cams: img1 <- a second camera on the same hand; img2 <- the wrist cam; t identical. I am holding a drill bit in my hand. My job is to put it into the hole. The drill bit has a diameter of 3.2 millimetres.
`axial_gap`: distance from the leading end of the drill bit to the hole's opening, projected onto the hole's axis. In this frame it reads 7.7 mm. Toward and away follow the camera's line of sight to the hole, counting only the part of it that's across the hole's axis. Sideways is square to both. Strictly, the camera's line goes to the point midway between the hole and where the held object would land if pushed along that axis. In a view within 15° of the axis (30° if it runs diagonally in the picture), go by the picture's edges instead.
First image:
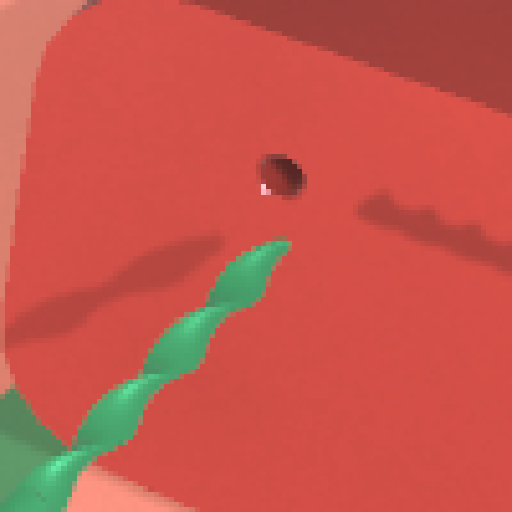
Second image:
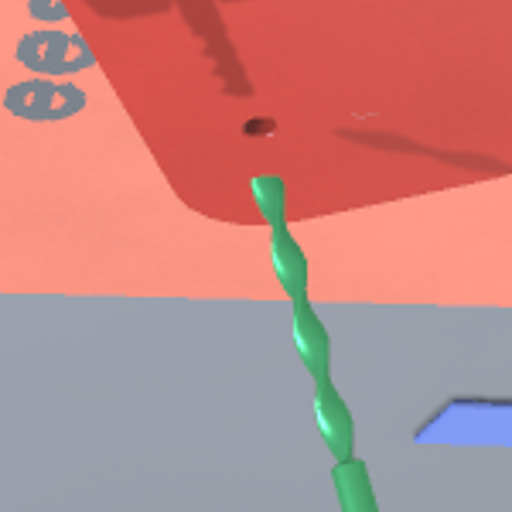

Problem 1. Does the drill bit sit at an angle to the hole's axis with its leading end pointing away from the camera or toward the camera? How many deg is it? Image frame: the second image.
Toward, 7°
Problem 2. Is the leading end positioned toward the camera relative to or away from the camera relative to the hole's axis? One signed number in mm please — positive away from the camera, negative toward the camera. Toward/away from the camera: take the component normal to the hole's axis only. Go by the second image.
-3
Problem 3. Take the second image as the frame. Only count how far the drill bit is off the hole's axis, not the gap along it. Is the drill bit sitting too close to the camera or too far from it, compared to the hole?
Too close
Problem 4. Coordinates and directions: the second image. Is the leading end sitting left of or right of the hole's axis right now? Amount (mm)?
0 mm
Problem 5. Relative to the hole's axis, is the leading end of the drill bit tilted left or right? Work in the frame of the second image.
Left
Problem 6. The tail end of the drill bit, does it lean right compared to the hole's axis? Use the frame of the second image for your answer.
Yes
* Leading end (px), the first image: (276, 249)
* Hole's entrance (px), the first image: (280, 177)
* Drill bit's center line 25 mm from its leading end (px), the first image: (71, 466)
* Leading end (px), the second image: (265, 178)
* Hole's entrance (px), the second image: (260, 128)
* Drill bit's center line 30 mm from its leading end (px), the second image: (350, 474)
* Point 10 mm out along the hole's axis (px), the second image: (271, 212)
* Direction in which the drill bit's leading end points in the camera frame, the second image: [-0.29, -0.87, 0.40]
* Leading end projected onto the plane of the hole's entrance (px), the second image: (257, 113)
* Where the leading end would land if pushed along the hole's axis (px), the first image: (313, 194)
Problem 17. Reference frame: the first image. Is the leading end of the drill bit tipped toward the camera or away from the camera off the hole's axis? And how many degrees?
Toward, 9°
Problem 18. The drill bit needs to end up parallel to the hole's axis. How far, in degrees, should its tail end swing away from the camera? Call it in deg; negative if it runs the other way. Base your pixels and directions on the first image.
-9
